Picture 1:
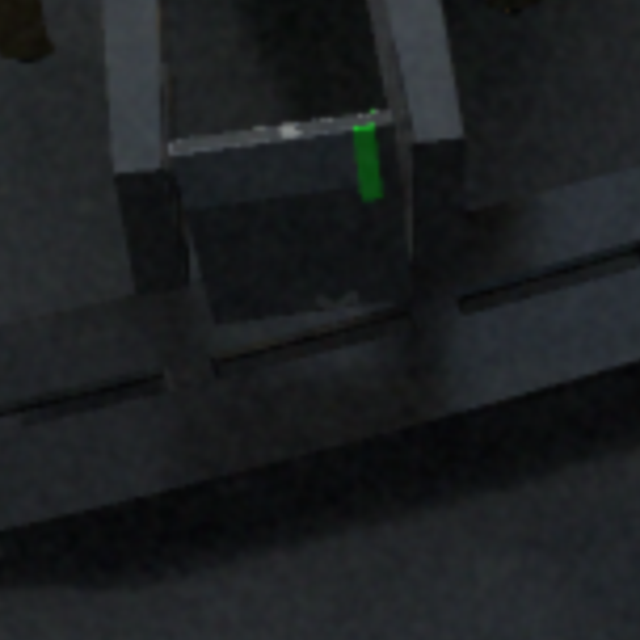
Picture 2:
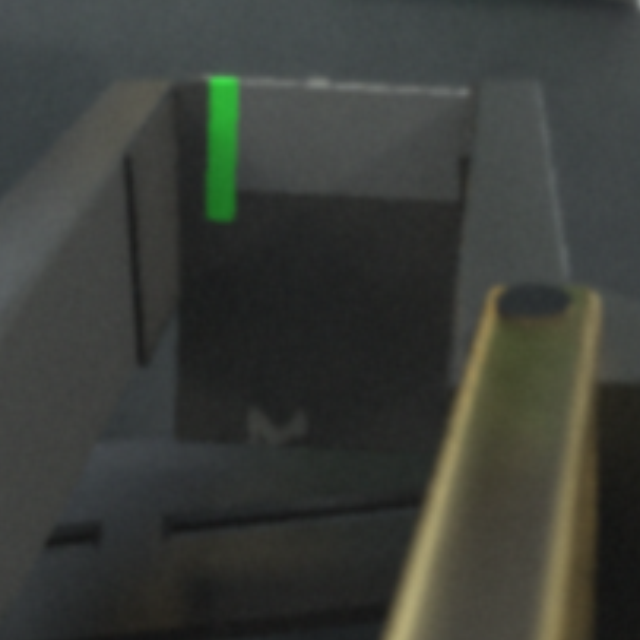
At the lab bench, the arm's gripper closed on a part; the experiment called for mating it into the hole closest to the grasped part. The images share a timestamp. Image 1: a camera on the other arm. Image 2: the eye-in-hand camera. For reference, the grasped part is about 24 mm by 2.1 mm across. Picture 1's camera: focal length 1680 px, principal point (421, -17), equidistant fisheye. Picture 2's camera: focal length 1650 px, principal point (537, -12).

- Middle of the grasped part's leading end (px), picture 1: (312, 305)
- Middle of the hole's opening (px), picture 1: (316, 340)
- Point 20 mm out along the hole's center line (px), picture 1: (306, 225)
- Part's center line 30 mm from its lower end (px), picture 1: (283, 143)
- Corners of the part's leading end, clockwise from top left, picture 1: (213, 312), (410, 284), (412, 298), (214, 326)
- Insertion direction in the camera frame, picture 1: [0.01, 0.81, 0.59]
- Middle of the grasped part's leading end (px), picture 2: (313, 444)
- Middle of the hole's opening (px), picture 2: (315, 510)
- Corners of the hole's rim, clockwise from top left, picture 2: (170, 516), (452, 487), (458, 504), (169, 536)
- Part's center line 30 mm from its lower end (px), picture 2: (326, 106)
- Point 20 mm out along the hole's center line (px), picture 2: (306, 299)
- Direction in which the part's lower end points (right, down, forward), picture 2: [-0.05, 0.99, 0.10]
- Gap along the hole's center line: 6.4 mm
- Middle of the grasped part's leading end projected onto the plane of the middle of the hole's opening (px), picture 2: (315, 510)
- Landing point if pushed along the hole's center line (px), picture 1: (315, 341)
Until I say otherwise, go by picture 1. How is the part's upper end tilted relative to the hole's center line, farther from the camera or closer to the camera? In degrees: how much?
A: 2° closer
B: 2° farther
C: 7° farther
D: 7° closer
D
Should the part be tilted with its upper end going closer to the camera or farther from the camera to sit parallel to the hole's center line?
Farther
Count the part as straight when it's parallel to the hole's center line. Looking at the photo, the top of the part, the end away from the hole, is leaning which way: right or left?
left
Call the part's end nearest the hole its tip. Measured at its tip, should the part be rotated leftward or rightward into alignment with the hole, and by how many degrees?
Leftward, 3°
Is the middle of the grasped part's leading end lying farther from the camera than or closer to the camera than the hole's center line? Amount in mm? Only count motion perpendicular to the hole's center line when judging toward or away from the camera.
Closer, 0.1 mm
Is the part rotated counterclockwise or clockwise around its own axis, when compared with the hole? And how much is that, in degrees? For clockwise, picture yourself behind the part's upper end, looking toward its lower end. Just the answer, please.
Clockwise, 11°
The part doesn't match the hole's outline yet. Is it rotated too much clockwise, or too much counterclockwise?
It's rotated too much clockwise.
